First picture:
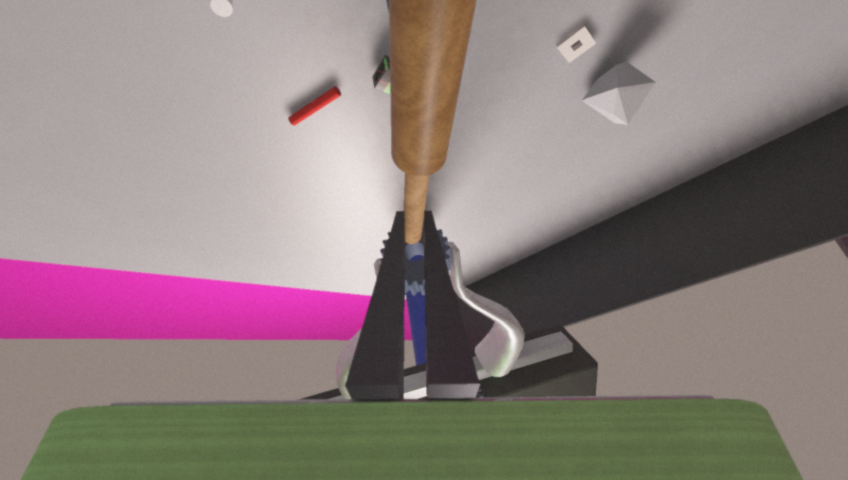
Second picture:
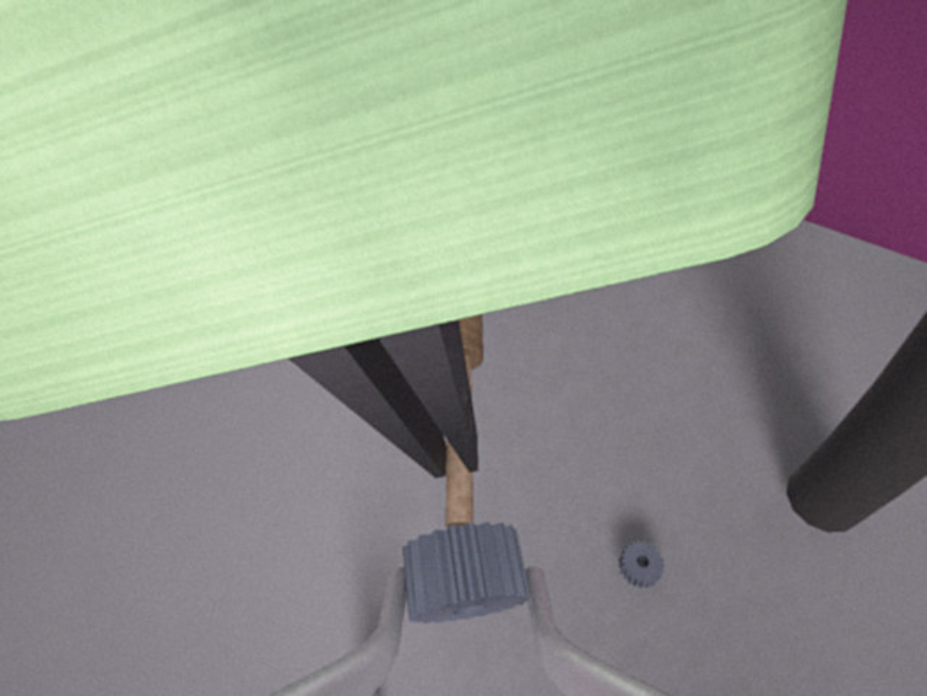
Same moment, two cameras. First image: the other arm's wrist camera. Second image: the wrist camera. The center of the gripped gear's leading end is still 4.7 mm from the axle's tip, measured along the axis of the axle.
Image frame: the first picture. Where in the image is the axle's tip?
(411, 235)
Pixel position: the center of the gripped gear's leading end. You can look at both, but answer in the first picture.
(414, 251)
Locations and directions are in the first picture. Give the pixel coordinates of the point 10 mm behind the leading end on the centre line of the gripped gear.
(417, 260)
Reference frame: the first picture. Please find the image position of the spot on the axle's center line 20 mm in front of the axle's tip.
(409, 256)
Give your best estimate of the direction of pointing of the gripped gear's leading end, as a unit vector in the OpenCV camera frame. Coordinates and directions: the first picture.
[-0.08, -0.37, -0.92]
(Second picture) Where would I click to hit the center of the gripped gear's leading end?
(460, 541)
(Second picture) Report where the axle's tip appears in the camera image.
(459, 525)
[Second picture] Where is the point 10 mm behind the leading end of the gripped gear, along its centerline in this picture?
(467, 588)
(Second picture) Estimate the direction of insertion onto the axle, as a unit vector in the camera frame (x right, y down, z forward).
[0.00, -0.82, 0.57]
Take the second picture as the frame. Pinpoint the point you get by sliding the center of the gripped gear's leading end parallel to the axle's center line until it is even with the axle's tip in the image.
(460, 520)
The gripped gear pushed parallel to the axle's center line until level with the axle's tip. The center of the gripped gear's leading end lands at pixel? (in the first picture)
(415, 246)
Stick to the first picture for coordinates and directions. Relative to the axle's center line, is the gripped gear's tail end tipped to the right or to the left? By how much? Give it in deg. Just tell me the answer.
right, 8°
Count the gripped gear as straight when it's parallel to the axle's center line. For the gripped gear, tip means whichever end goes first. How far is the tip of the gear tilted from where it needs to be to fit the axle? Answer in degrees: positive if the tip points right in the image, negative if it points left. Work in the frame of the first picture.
-8°
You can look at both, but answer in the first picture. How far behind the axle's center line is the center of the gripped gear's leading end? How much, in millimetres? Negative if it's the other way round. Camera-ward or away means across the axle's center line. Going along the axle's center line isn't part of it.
-4.1
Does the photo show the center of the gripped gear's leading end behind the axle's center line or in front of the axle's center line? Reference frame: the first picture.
in front
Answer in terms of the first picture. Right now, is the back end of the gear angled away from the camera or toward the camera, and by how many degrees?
Away from the camera, 4 degrees
